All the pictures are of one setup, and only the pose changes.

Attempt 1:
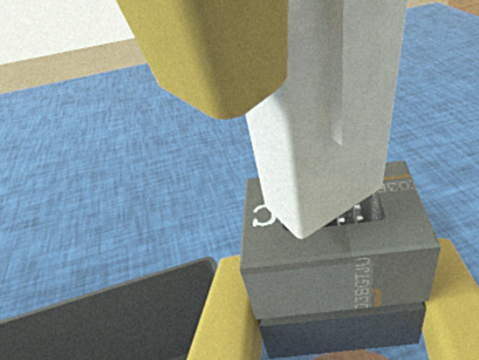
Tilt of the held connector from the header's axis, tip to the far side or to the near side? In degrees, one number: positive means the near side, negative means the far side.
-9

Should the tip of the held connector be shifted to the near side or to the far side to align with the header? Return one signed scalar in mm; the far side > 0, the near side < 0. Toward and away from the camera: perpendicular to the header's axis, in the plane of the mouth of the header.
+3.7

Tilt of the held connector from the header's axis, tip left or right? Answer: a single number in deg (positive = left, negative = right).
+2

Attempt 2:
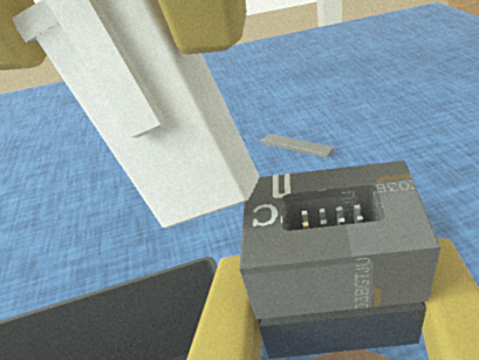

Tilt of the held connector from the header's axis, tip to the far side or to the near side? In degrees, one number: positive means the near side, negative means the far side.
+16

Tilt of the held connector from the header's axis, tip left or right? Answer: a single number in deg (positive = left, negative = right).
-13

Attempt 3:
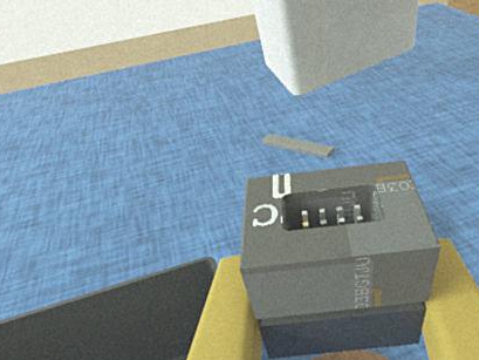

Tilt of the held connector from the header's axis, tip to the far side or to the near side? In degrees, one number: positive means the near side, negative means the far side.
-9

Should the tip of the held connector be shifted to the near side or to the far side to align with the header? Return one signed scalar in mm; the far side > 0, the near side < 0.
+0.9

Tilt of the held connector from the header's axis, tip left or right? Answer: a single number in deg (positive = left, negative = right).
-2

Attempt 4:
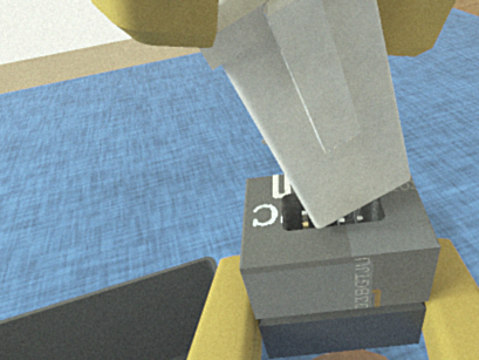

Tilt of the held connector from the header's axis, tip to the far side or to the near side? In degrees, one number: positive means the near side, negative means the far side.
-12

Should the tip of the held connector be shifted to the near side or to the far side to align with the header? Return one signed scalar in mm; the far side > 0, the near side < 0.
+0.8

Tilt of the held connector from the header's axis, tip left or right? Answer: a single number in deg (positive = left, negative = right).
-15

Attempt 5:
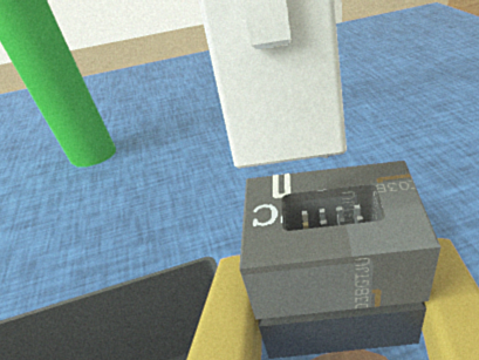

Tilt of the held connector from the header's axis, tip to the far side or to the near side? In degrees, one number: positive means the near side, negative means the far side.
+21

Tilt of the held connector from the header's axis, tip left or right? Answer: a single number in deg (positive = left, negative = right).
-2

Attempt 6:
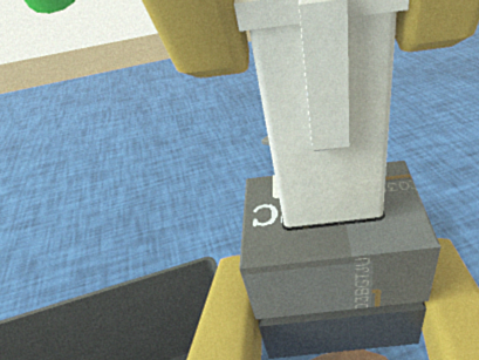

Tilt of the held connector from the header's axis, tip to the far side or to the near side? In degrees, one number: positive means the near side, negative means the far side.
0

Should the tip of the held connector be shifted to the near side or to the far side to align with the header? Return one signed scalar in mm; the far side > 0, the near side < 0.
0.0

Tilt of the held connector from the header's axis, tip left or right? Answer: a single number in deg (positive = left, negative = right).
0
